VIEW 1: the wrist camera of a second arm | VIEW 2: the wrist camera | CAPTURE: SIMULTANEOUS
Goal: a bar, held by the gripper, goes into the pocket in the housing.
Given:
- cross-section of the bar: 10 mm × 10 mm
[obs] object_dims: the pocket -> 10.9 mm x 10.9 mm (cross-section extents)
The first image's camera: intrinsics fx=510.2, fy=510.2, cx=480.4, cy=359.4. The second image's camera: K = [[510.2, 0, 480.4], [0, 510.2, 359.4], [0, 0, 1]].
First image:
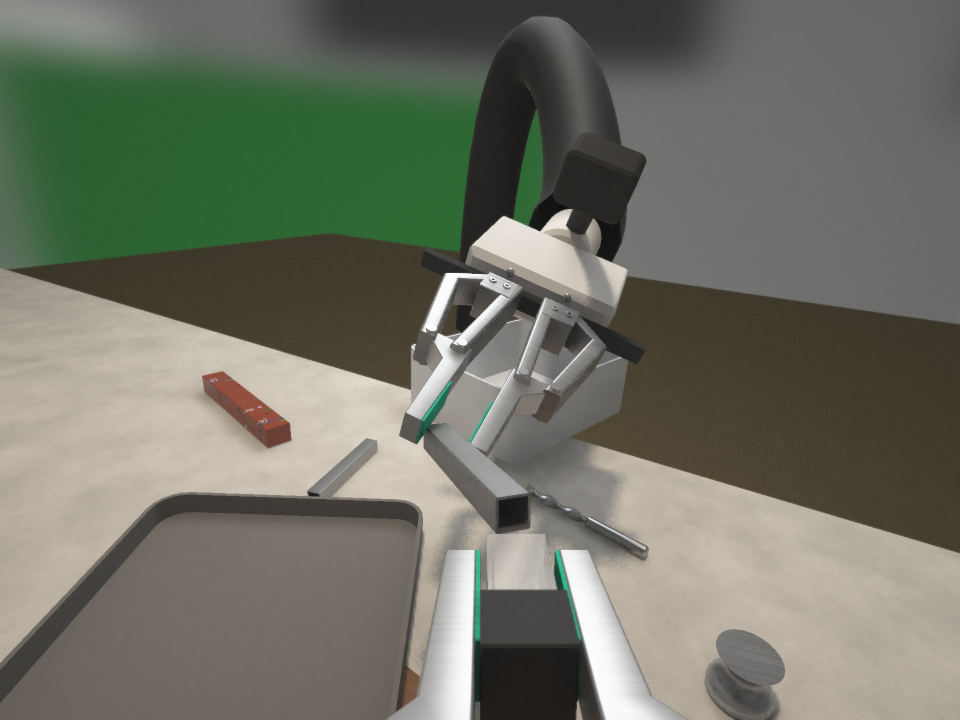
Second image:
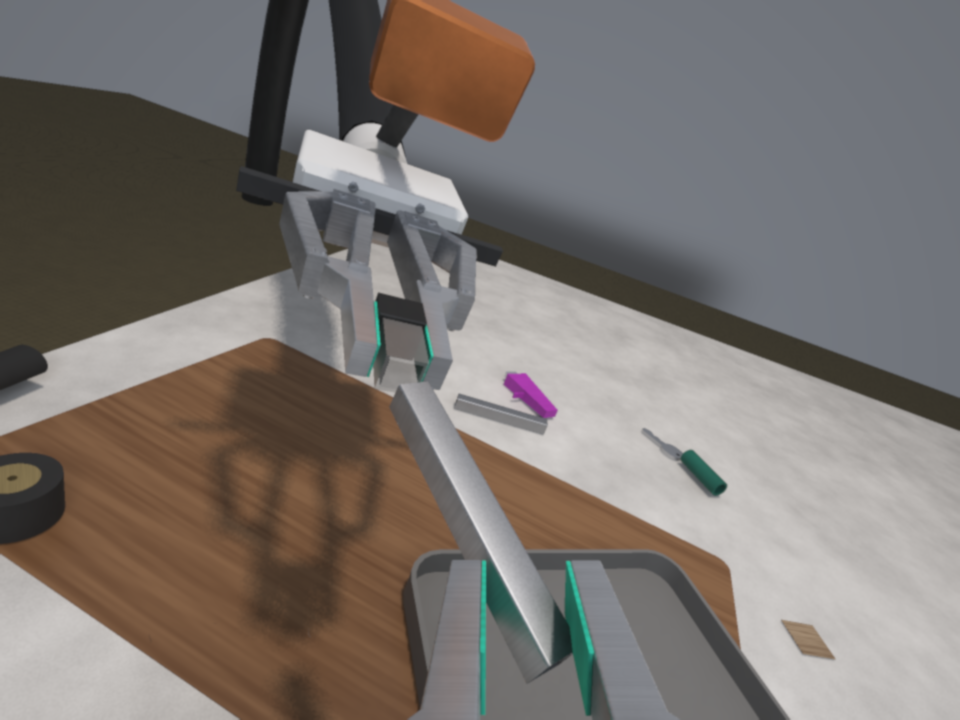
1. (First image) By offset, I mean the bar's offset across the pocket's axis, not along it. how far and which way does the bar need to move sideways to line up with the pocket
0.7 mm left

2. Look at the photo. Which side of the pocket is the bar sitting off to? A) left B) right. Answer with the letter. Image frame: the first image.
B

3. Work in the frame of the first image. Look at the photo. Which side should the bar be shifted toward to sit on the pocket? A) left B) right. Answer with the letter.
A

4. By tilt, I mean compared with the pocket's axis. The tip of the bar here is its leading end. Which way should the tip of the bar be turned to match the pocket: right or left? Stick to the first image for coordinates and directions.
Left

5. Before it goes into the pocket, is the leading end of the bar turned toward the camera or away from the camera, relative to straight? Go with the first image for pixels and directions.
toward

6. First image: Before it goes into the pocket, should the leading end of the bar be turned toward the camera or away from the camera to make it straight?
away

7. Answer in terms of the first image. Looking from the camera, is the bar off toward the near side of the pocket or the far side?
Near side

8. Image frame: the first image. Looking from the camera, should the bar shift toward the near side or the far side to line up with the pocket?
Far side
